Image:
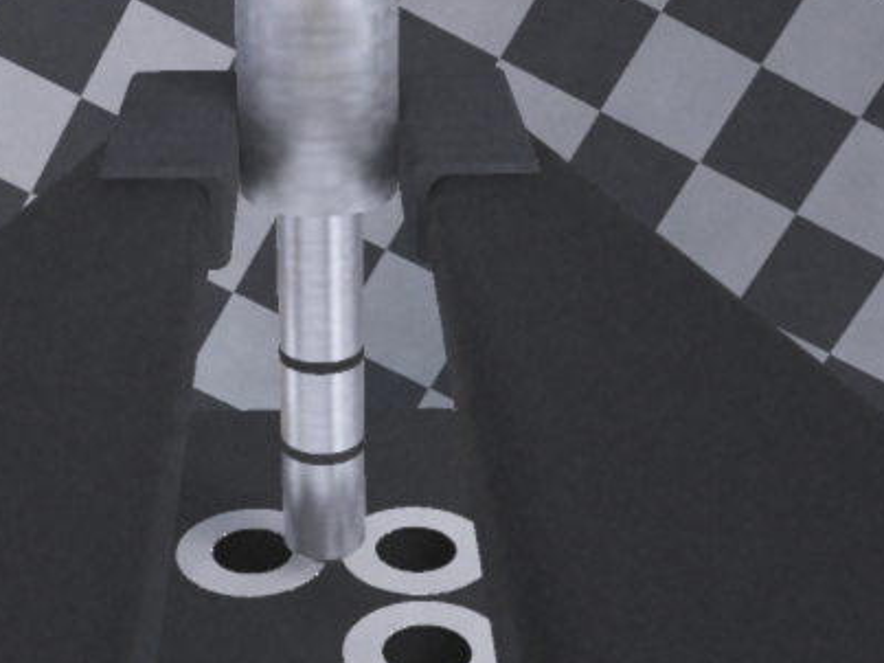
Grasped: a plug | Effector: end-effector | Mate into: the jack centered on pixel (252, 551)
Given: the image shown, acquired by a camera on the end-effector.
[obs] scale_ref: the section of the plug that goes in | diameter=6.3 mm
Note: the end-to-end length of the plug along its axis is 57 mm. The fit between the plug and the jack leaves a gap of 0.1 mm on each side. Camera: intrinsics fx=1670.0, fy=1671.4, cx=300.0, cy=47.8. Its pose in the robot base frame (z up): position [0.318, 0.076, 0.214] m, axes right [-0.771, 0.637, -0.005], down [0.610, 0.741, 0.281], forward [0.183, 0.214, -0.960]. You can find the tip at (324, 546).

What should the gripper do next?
Shift the plug 6 mm left and 4 mm to the far side. Then slide it straight in.

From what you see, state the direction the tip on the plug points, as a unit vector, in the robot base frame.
[0.62, 0.78, 0.00]

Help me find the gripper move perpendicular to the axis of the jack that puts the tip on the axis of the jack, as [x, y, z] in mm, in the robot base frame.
[4.5, -3.6, -3.7]

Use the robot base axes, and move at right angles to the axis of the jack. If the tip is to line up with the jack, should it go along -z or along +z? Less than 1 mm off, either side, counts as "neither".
-z
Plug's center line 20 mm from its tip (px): (320, 312)
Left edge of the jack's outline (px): (211, 552)
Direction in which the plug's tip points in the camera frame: [0.02, 0.96, 0.28]
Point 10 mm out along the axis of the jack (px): (249, 440)
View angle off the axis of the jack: 57°
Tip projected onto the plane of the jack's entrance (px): (324, 577)
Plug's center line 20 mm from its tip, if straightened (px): (321, 312)
